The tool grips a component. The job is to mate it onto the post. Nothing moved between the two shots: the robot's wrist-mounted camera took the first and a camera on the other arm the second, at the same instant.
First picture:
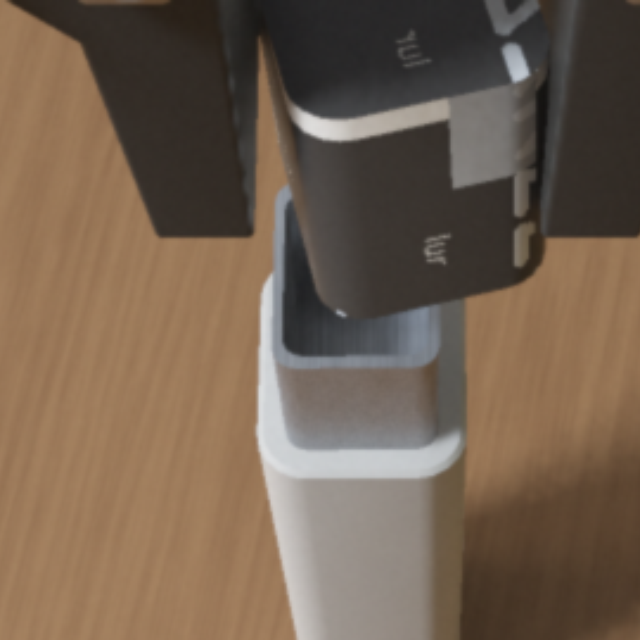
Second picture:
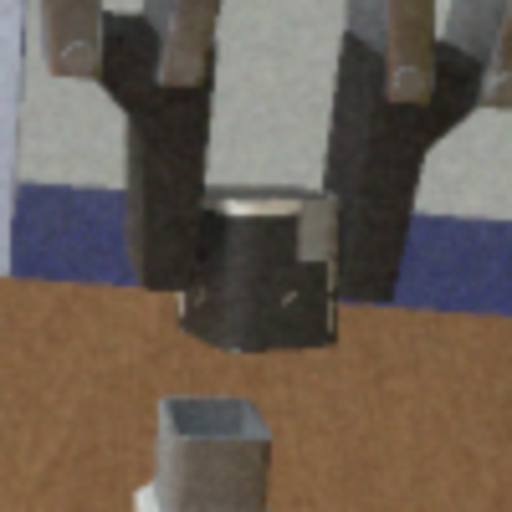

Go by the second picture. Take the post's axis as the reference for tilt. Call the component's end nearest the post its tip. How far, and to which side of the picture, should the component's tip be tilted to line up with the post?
4° to the left
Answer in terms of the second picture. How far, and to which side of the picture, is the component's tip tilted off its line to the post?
4° to the right
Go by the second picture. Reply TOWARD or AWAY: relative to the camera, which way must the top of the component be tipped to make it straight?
TOWARD
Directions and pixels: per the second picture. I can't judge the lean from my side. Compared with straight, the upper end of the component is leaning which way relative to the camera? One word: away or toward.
away
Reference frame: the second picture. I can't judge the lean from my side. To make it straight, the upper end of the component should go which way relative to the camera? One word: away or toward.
toward
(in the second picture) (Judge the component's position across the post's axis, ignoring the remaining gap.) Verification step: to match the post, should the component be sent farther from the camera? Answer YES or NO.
YES
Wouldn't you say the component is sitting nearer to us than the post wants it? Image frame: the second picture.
Yes
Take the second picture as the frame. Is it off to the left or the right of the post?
right
